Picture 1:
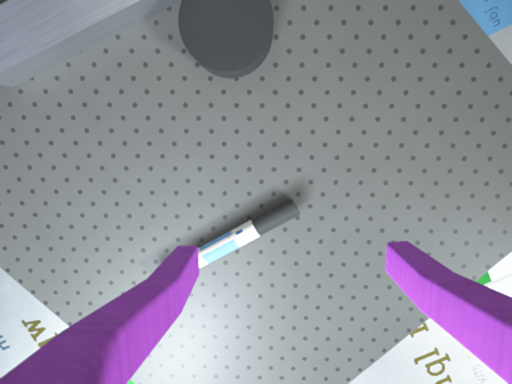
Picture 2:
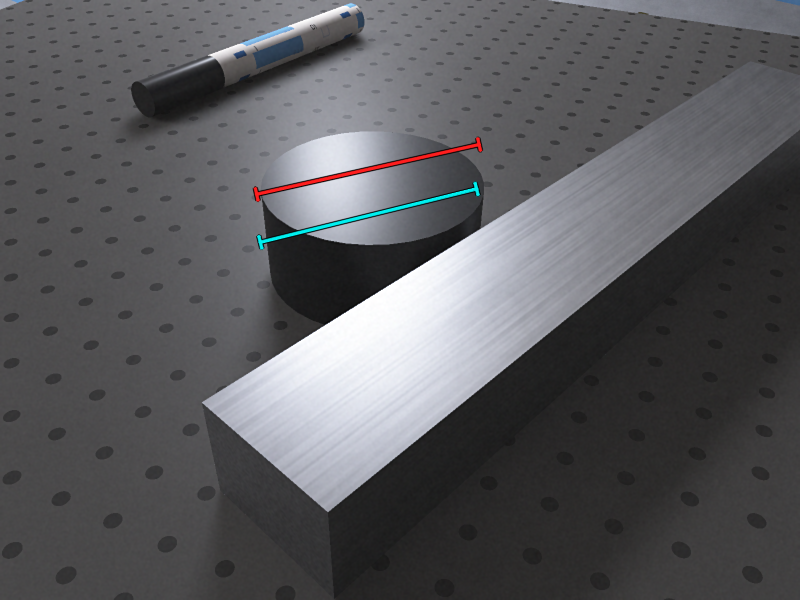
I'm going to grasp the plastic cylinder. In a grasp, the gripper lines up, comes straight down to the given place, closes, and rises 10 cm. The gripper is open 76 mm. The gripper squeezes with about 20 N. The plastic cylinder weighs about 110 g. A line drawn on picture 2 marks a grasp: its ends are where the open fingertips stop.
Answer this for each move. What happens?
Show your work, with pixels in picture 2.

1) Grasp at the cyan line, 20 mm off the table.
Open fingertips: (260, 242) and (476, 188)
Way in: clear.
The fingers overlap it by 12 mm from their tips.
Width at the pads: 68 mm
Once gripped, the pads press on it head-on.
Weight: about 110 g
Center of mass: (373, 224), 0 mm horizontally from the middle of where it's gripped
The pads can hold that.
Answer: It's held firmly, and lifts cleanly.
